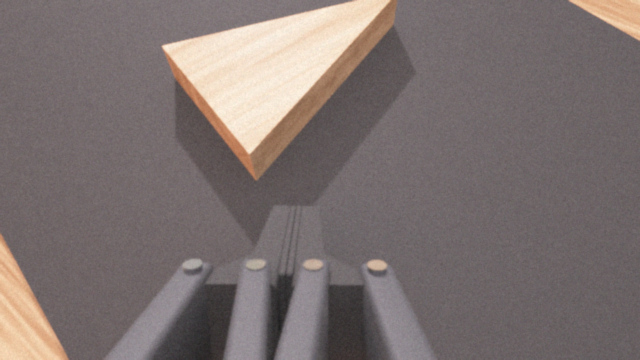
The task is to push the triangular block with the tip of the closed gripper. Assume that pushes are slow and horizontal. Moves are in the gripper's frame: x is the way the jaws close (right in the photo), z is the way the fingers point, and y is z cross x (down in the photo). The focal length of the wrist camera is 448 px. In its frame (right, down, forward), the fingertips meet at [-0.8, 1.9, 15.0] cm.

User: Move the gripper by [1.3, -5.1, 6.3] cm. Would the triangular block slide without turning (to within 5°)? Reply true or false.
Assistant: false
